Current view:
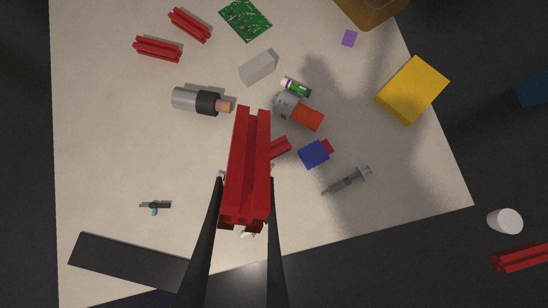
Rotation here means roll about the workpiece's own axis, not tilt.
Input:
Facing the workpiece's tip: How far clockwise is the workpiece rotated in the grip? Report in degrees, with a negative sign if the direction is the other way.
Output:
-15
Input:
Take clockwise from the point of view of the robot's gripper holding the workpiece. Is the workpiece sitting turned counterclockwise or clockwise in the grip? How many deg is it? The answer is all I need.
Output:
Clockwise, 15 degrees
